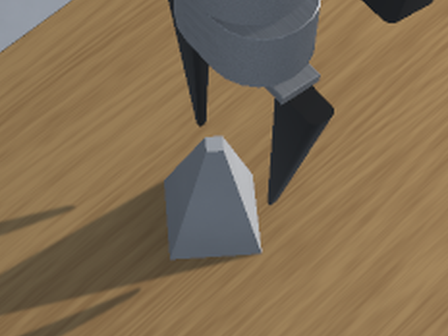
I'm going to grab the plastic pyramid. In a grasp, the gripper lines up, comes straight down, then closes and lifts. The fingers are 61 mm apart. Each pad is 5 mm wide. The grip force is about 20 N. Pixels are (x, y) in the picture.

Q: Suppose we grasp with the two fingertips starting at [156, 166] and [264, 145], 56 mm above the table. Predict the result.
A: It's held firmly, and lifts cleanly.
